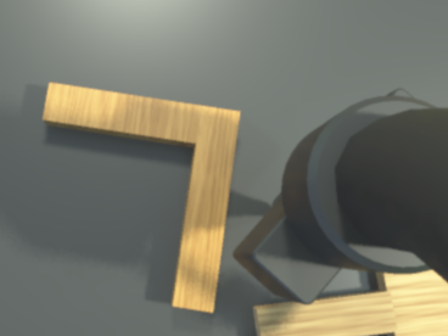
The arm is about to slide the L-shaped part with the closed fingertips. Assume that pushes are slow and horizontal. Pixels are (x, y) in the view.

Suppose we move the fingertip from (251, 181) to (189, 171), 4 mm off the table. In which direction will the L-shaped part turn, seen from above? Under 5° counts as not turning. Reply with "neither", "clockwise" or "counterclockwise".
neither
